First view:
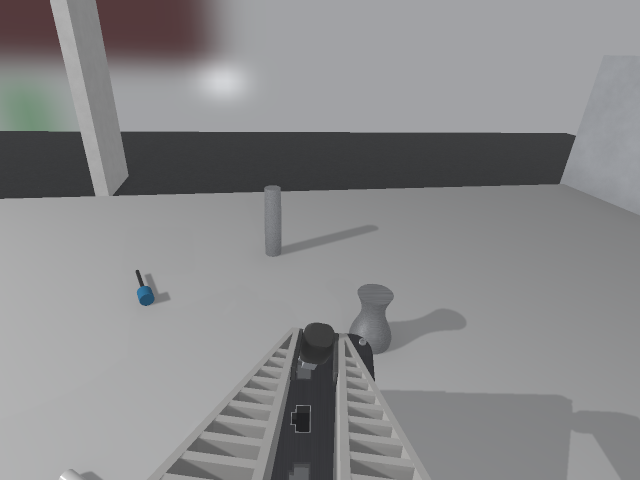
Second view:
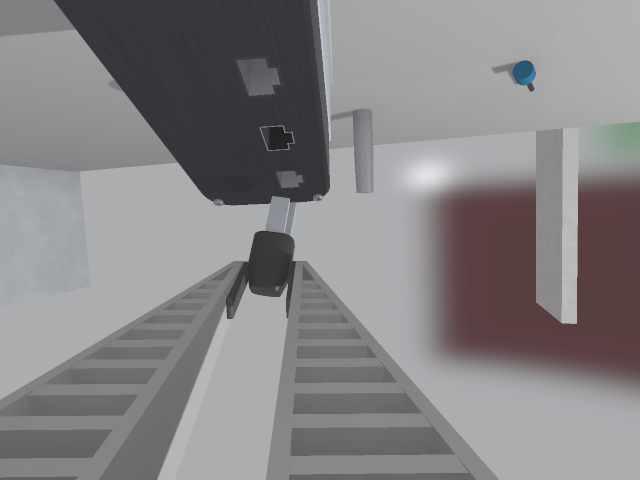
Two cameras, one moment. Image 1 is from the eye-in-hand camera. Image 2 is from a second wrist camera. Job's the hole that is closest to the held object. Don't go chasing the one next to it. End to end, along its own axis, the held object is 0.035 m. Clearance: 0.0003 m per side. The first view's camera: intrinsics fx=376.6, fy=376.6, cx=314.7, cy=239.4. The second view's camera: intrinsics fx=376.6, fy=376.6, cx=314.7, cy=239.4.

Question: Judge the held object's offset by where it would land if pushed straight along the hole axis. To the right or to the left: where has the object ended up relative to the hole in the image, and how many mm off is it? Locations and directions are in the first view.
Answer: To the right, 2.2 mm
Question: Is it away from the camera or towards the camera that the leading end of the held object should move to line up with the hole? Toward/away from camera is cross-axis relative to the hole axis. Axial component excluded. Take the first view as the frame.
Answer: Towards
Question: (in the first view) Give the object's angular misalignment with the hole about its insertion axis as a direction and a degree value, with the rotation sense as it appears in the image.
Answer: clockwise 6 deg
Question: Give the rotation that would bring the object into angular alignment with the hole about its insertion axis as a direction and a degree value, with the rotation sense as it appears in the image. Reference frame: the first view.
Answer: anticlockwise 6 deg
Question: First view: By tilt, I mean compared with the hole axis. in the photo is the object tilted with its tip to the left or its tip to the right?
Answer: left
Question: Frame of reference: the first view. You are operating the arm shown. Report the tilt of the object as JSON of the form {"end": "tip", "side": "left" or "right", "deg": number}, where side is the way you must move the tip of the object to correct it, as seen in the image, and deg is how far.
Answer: {"end": "tip", "side": "right", "deg": 8}
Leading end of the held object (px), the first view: x=309, y=358
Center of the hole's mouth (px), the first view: x=304, y=367
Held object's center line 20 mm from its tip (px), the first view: x=315, y=345
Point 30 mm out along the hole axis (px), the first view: x=305, y=346
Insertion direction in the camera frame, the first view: [-0.04, 0.60, 0.80]
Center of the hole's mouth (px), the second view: x=287, y=179
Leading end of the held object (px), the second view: x=282, y=204
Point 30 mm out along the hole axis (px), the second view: x=286, y=252
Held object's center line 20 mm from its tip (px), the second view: x=272, y=252
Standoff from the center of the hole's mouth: 0.98 cm
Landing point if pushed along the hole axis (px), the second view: x=282, y=182
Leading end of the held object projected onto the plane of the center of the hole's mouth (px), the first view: x=308, y=364
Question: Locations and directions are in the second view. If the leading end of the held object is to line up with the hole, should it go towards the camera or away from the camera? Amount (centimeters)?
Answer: 0.20 cm towards
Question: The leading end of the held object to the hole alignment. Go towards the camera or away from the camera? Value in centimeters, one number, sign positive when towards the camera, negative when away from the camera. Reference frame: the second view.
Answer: 0.20
